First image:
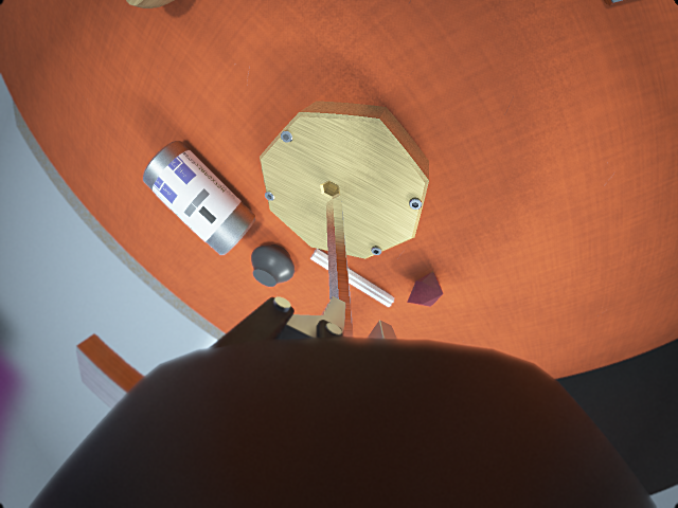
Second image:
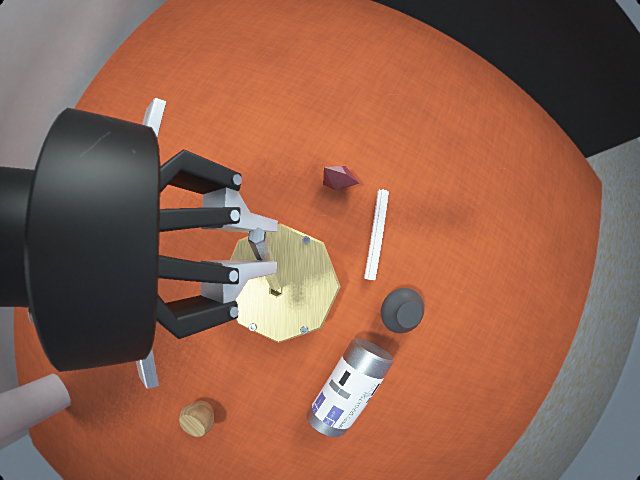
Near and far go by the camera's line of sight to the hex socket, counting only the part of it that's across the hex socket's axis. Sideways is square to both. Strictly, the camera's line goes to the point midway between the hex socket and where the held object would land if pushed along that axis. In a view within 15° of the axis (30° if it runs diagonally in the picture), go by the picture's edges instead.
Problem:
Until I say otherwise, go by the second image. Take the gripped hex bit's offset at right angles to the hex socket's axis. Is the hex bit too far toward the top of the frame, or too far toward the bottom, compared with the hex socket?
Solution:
Too far toward the top
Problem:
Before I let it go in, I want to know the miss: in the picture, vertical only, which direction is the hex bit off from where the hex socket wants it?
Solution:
Up
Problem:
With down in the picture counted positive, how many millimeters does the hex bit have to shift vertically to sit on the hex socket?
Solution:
5 mm
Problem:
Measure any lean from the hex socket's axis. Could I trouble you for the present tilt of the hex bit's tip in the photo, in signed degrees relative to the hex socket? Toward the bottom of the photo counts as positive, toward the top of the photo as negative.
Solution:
+22°
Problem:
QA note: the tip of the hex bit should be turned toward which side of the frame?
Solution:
Right
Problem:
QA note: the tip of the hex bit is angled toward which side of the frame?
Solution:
Left
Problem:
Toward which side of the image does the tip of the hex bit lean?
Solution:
Left
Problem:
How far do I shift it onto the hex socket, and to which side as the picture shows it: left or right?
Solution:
1 mm to the left
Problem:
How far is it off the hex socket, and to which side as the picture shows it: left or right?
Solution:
1 mm to the right
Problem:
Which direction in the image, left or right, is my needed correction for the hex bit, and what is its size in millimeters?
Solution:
Left, 1 mm
